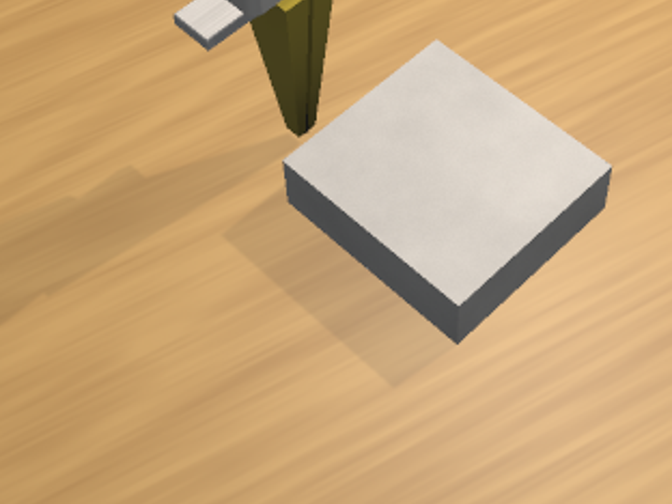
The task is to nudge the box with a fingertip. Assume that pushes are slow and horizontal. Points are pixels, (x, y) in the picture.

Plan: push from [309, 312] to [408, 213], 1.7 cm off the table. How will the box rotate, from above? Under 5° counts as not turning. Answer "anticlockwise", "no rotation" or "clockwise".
no rotation
